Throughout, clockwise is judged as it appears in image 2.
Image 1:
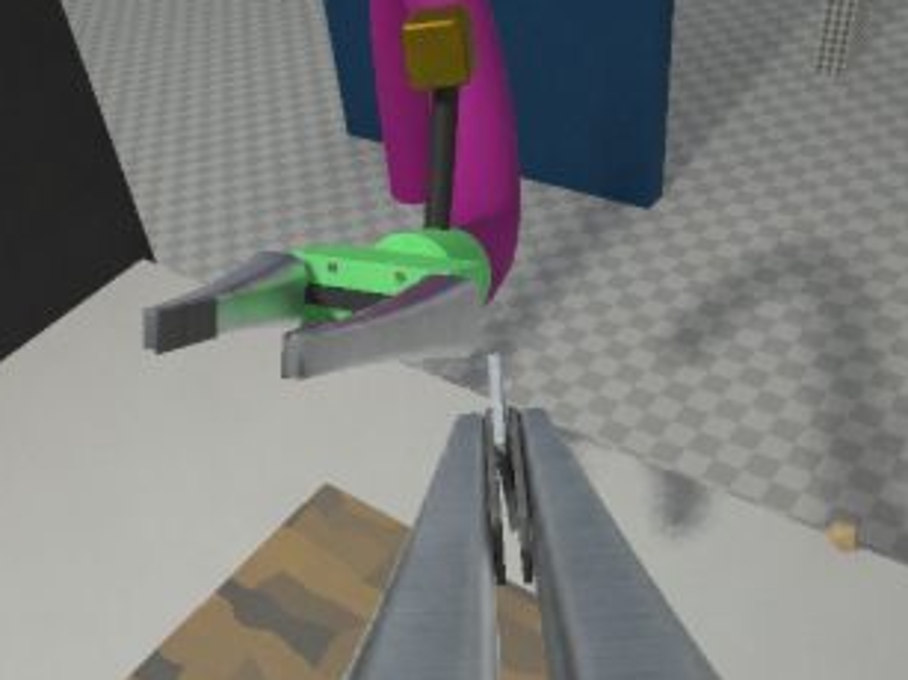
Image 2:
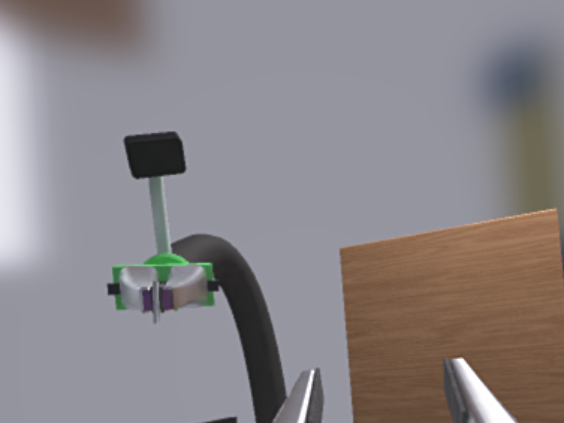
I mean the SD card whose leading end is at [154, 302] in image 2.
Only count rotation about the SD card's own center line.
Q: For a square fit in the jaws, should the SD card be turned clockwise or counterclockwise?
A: counterclockwise

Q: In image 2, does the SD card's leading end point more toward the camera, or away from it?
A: toward

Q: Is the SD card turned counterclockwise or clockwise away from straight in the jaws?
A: clockwise
